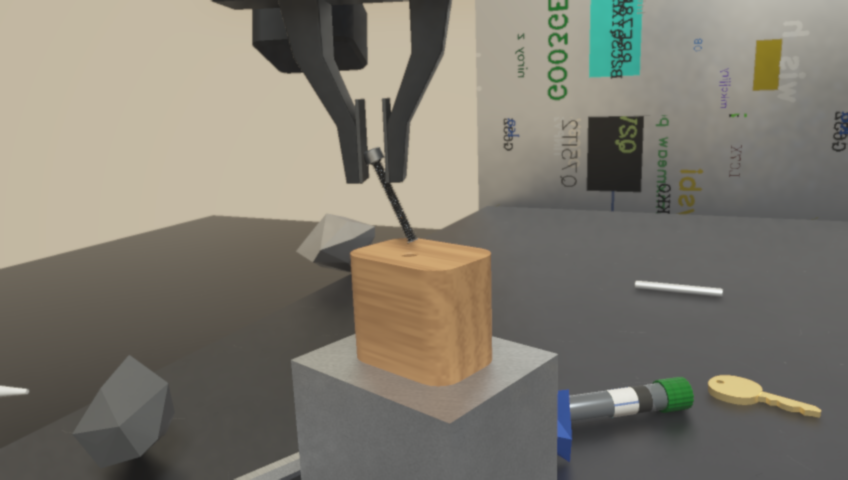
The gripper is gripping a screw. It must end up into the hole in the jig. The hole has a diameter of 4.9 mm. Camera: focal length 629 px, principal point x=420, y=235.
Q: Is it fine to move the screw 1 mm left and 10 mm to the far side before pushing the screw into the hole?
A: No. That move goes the wrong way. Tilt the screw's top 22° right and 9° to the near side, pivoting on its tip. Shift the screw 1 mm left and 10 mm to the near side. Then push it straight in.

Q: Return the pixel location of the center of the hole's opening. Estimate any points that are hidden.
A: x=409, y=254

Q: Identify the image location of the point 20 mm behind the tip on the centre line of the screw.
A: x=386, y=184

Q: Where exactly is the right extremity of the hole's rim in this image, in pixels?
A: x=417, y=254

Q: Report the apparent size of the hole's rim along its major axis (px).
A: 16

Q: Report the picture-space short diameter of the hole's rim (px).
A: 4

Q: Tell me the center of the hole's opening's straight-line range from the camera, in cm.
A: 19.2 cm

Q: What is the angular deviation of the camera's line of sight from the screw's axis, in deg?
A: 86

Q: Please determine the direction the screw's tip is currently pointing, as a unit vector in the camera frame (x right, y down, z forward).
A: [0.42, 0.91, 0.07]

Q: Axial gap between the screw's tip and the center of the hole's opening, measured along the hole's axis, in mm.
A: 2 mm

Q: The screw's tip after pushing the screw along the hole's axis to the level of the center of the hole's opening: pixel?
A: x=413, y=246
